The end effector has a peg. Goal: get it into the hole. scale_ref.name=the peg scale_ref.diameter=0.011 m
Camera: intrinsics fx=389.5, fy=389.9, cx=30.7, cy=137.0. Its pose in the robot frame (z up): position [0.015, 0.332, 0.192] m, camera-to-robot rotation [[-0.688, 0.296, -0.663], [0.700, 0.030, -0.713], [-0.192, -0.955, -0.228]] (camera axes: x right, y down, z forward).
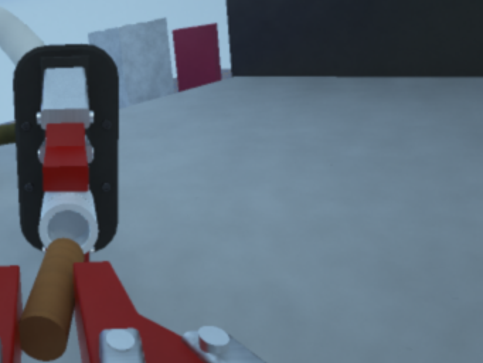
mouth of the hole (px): (68, 231)
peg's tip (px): (65, 255)
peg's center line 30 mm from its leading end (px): (44, 327)
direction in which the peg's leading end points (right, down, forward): [0.23, -0.23, 0.94]
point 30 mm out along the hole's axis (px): (68, 287)
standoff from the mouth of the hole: 10.8 mm
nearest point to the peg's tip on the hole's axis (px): (68, 248)
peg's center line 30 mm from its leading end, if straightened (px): (64, 327)
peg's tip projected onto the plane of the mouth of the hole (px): (65, 237)

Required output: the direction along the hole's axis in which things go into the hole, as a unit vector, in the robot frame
[-0.77, -0.64, -0.03]

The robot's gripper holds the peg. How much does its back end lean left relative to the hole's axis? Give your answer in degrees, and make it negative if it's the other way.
8

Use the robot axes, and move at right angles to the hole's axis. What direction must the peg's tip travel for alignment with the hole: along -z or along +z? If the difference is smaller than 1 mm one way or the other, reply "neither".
+z

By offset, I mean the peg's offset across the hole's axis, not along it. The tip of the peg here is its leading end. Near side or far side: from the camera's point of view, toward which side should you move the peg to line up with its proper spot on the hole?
Near side

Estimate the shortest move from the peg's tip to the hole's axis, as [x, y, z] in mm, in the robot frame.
[-0.9, 1.0, 2.1]
